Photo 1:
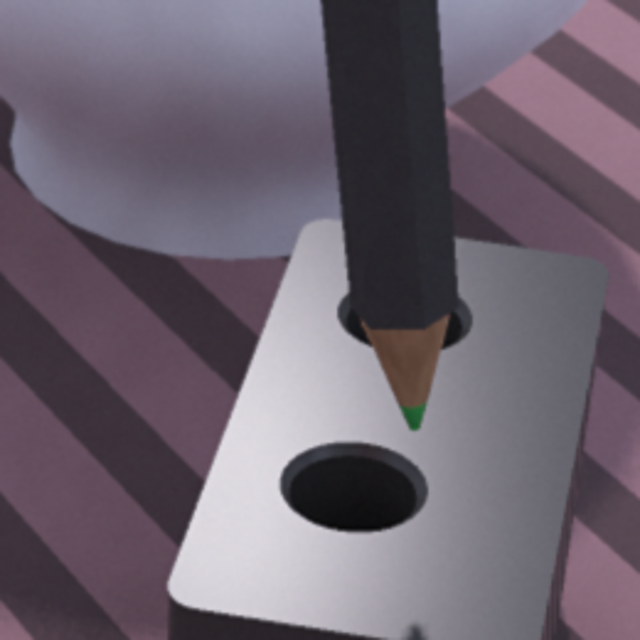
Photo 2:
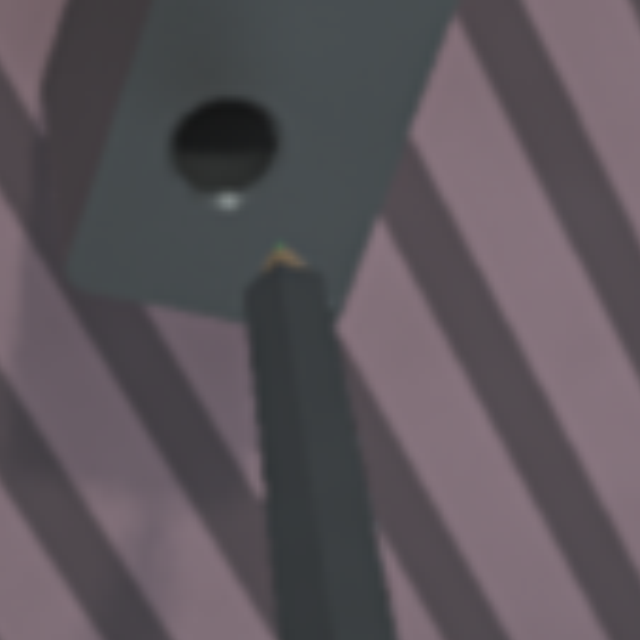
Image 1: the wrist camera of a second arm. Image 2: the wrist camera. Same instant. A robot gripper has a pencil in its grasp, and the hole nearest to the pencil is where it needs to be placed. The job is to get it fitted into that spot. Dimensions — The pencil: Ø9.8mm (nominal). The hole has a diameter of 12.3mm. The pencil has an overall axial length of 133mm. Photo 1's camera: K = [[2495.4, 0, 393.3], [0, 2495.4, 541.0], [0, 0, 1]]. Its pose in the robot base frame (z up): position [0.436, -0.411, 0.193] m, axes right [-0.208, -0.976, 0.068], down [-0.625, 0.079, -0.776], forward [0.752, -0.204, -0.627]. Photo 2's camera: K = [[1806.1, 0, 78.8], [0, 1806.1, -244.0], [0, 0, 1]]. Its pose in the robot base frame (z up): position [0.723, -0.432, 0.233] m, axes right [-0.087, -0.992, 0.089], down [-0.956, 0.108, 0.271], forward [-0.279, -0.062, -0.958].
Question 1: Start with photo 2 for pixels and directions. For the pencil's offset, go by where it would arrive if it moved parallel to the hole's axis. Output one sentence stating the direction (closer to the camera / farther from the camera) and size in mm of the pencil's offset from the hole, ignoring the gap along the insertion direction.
The pencil is 7.2 mm farther from the camera.
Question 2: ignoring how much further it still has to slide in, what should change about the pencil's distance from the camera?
make it closer
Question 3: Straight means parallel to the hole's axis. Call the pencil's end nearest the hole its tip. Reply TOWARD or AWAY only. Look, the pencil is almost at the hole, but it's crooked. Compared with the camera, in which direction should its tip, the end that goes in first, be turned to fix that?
TOWARD
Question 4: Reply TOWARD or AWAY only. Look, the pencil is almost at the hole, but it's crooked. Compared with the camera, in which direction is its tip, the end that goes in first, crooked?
AWAY
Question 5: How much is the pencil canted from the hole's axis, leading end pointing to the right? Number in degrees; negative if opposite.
5
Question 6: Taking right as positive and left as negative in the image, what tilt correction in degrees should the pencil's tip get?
-5°
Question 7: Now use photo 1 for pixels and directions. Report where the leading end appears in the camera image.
(414, 428)
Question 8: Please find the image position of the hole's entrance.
(353, 486)
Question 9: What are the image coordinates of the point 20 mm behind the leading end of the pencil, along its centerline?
(398, 231)
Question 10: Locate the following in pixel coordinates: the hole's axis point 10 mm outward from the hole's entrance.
(360, 401)
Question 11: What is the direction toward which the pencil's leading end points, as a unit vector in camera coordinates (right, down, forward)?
[0.08, 0.83, 0.55]
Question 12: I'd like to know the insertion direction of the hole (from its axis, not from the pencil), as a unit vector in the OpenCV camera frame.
[-0.07, 0.78, 0.63]
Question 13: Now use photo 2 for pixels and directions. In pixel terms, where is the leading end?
(279, 250)
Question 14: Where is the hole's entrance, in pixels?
(225, 151)
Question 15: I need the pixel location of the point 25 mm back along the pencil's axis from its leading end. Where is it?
(297, 361)
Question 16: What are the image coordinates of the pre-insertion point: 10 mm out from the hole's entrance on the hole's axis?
(240, 195)
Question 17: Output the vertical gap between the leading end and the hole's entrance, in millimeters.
11.3 mm
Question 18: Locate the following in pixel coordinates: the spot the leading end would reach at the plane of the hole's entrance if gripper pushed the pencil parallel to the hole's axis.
(260, 198)
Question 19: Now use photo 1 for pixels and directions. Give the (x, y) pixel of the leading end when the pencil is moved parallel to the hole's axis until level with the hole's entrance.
(406, 525)
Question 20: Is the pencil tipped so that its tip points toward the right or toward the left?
Its tip points toward the right.
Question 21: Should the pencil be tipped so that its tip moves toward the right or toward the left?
Its tip should move toward the left.
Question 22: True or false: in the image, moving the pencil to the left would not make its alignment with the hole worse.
True
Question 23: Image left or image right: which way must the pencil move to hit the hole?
Image left
